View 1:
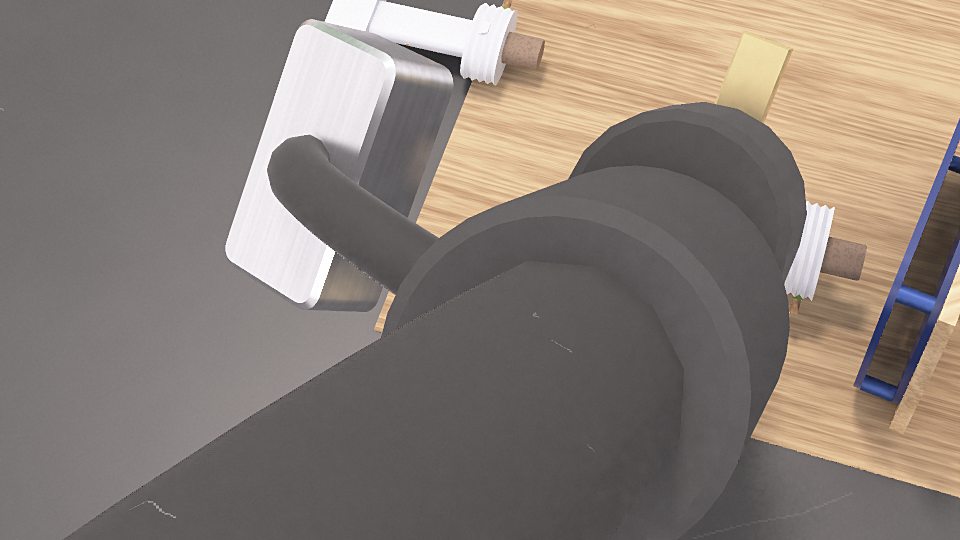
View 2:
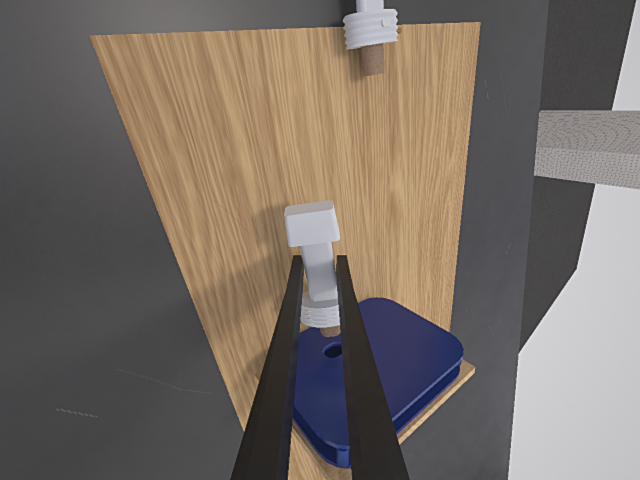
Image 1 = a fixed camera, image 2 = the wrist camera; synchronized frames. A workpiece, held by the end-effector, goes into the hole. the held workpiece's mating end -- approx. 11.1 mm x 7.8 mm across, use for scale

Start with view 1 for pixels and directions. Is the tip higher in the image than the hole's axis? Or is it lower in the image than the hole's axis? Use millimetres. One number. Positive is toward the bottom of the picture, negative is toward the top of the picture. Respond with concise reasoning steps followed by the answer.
Tip at (862, 263), hole at (898, 272)
Gap along the axis ≈ 10.6 mm
Pushed straight in, it lands at (897, 276)
Its miss has a component of 4.0 px toward the bottom of the picture
Scale that way ≈ 3.4 px/mm
Offset = 4.0 / 3.4 = 1.2 mm
Answer: +1.2
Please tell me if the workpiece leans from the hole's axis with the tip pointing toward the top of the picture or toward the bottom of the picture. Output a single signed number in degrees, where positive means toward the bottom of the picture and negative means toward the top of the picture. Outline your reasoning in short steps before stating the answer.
Tip at (862, 263)
10 mm back along its center line: (829, 255)
If it were straight, that would be at (830, 251)
The difference has a component of 4.7 px toward the bottom of the picture
At about 3.37 px/mm, that's 4.7 / 3.37 = 1.4 mm
Its back end leans asin(1.4 / 10) = 8° that way, so its tip points toward the top of the picture
Answer: -8
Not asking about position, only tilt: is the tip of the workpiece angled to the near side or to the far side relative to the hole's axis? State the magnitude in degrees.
5° to the far side
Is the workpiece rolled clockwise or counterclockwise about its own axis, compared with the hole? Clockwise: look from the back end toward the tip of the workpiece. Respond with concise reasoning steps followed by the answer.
Across its tip, its midline runs from (858, 280) to (866, 246)
Matched to the hole, that would run from (859, 278) to (865, 248)
So it's rolled about 38° clockwise
Answer: clockwise
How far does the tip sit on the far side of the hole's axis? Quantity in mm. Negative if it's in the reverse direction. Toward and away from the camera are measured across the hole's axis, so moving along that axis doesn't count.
+2.3
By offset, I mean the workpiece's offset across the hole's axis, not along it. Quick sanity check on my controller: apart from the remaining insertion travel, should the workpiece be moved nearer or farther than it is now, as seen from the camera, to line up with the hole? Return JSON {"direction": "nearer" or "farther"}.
{"direction": "nearer"}
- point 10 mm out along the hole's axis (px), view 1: (866, 260)
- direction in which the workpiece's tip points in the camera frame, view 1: [0.96, 0.23, -0.15]
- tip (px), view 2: (331, 331)
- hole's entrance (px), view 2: (334, 349)
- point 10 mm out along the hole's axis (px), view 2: (334, 334)
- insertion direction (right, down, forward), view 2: [0.02, 0.92, 0.40]
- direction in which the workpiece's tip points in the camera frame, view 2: [0.15, 0.86, 0.49]
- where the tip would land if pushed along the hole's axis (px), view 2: (331, 346)
